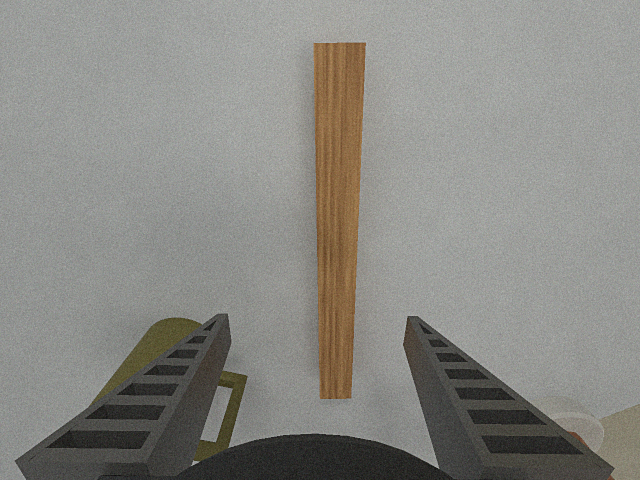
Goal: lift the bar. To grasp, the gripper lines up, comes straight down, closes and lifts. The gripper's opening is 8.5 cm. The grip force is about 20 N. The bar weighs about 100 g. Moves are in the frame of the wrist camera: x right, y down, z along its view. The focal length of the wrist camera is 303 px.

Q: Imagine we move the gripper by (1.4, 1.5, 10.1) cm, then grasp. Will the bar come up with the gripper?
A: Yes
